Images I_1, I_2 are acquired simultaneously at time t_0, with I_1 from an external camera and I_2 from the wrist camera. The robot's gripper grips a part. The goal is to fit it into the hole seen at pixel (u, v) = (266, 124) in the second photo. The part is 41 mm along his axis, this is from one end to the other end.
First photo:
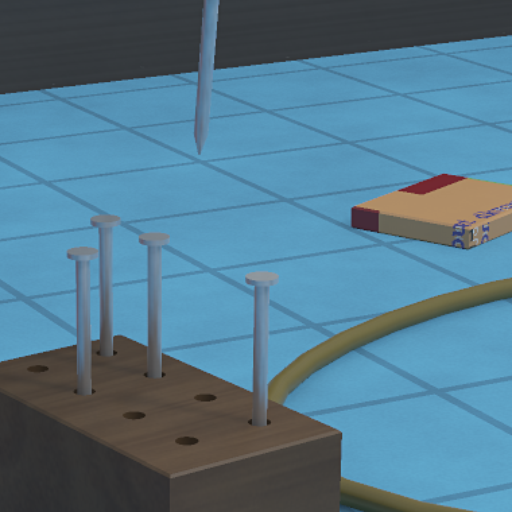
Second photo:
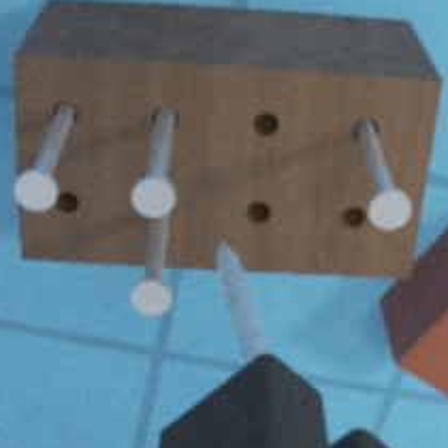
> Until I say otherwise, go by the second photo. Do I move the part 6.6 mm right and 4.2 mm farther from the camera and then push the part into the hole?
No. Swing the part's tail end 9° left and 3° closer to the camera, pivoting on its tip. Then make that move, and slide it straight in.

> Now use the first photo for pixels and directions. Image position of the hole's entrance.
(205, 397)

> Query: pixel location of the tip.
(199, 154)

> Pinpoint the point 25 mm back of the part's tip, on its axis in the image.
(209, 20)

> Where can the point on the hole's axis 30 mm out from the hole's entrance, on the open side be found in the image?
(206, 240)

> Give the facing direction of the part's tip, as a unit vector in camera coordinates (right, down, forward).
[-0.03, 0.85, 0.52]

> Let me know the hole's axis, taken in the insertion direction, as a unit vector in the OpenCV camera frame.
[0.03, 0.93, 0.37]

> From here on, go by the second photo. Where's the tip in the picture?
(222, 242)

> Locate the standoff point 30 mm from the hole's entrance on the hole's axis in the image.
(273, 215)

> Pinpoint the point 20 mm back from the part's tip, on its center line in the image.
(253, 350)

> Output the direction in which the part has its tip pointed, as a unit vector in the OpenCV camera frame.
[-0.23, -0.50, 0.84]

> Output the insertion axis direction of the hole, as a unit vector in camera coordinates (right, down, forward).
[-0.07, -0.46, 0.89]

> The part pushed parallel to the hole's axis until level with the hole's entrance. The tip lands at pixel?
(223, 101)

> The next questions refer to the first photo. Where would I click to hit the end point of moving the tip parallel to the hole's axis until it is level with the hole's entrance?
(197, 383)
